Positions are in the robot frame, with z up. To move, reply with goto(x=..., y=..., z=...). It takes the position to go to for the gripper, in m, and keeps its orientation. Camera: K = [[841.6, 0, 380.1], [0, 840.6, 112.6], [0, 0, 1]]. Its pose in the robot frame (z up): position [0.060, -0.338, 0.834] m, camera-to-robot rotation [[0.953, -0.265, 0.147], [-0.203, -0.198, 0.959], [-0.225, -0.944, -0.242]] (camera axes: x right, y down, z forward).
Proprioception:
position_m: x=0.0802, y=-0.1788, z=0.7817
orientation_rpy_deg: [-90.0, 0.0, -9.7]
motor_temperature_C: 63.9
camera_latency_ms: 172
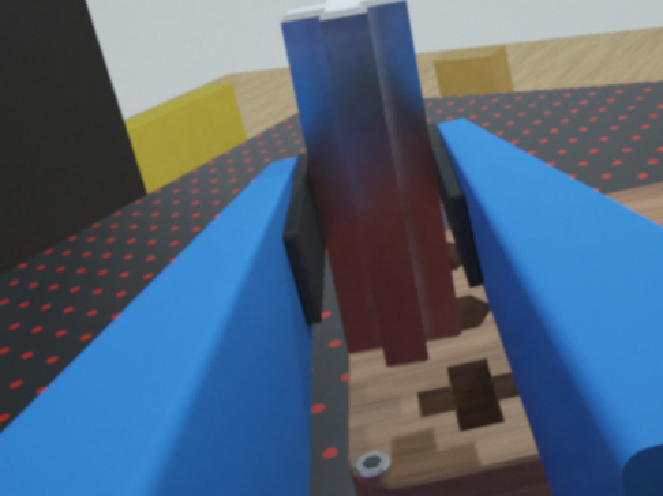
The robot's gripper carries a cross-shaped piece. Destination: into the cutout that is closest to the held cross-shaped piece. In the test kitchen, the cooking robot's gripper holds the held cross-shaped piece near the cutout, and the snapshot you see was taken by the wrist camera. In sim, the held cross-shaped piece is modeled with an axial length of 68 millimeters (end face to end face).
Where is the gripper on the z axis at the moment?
0.7817
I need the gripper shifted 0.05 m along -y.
goto(x=0.0802, y=-0.2288, z=0.7817)
